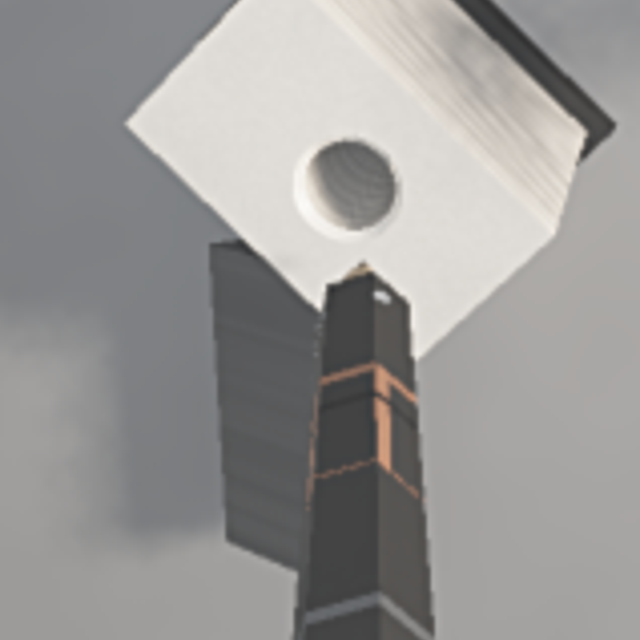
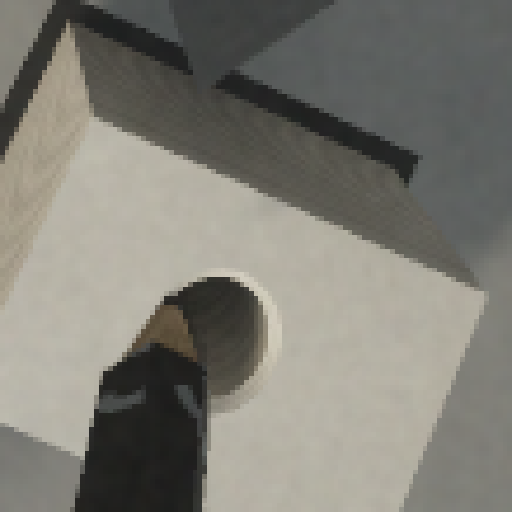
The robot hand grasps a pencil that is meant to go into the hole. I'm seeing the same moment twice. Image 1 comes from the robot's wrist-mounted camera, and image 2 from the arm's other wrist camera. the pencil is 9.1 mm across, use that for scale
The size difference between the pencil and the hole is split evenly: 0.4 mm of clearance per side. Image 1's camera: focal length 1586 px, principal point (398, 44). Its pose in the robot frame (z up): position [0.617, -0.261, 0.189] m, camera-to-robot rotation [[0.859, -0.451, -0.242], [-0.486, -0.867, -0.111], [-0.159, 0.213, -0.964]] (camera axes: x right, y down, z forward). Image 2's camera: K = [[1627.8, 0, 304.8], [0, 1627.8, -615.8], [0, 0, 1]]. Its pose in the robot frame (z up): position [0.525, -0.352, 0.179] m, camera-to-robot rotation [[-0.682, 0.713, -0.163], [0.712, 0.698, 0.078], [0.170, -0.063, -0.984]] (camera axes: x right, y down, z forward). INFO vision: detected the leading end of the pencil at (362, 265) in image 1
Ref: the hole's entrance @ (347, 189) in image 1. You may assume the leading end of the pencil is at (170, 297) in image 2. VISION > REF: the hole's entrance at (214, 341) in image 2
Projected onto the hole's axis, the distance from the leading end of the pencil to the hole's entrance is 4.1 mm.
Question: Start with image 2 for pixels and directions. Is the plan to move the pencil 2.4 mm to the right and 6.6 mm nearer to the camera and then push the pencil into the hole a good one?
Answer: Not yet. That move goes the wrong way. Swing the pencil's tail end 13° to the right and 4° nearer to the camera, pivoting on its leading end. Shift the pencil 2.4 mm to the right and 6.6 mm further from the camera. Then slide it straight in.
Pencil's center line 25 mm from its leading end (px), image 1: (362, 364)
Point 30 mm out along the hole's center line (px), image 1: (264, 311)
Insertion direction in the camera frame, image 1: [0.21, -0.26, 0.94]
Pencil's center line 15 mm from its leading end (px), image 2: (154, 410)
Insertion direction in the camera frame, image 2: [-0.20, 0.13, 0.97]
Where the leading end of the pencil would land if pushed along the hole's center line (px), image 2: (165, 277)
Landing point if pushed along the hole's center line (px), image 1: (372, 250)
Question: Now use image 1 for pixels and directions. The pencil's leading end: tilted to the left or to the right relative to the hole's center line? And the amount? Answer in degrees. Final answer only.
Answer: 13° left
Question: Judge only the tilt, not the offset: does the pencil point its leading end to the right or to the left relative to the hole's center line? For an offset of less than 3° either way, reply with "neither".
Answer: Left
